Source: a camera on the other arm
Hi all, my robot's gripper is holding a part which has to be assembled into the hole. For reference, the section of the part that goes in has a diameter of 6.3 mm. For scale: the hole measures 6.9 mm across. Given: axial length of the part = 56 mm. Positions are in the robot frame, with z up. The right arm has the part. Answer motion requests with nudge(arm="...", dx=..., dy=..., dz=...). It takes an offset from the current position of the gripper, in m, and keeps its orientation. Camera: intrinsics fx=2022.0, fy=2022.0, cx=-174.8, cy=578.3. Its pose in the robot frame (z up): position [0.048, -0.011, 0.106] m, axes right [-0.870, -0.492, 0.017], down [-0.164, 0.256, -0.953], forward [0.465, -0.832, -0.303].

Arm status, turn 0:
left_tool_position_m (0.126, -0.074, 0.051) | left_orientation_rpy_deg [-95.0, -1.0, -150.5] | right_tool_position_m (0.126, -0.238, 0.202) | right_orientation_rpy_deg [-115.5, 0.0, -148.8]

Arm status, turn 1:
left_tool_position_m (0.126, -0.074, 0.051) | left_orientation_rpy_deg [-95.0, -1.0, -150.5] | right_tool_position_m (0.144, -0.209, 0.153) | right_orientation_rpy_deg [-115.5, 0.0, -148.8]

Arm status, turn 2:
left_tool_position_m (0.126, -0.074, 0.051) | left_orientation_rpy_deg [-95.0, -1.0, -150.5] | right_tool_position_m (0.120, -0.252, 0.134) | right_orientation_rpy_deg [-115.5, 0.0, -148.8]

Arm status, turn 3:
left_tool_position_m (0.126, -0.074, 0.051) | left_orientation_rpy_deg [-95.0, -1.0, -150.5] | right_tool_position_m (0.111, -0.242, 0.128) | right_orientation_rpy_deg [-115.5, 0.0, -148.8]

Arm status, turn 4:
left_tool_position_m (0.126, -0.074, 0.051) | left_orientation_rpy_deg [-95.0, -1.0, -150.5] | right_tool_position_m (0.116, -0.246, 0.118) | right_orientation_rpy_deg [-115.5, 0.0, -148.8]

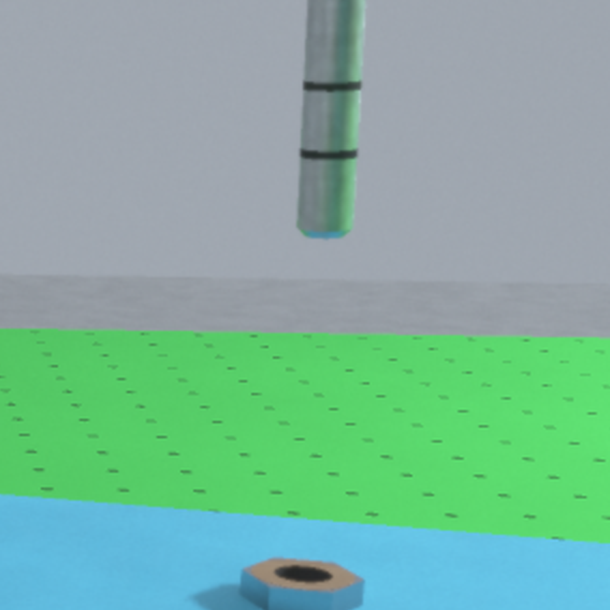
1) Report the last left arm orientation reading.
[-95.0, -1.0, -150.5]

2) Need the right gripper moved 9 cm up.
nudge(arm="right", dx=0.000, dy=0.000, dz=0.090)

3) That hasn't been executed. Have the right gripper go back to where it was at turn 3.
nudge(arm="right", dx=-0.005, dy=0.004, dz=0.010)

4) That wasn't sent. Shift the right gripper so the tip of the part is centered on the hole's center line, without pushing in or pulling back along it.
nudge(arm="right", dx=-0.002, dy=0.004, dz=0.000)
